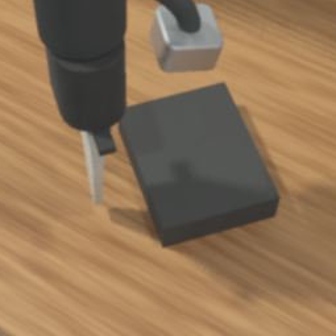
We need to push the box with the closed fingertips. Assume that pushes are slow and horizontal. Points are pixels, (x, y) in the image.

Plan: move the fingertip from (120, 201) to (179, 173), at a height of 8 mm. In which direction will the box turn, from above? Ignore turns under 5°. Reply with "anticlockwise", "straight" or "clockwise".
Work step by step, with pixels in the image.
In the image, it goes mostly right.
The center of mass is at (194, 161).
The push's line passes through the center of mass.
Pushing right, through the center of mass, slides it with almost no turn.
Answer: straight
